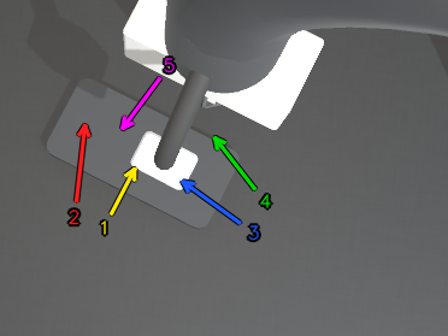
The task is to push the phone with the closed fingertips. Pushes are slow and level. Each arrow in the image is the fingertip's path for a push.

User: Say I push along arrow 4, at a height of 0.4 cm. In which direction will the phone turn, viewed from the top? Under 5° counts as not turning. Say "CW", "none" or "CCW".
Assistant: CCW
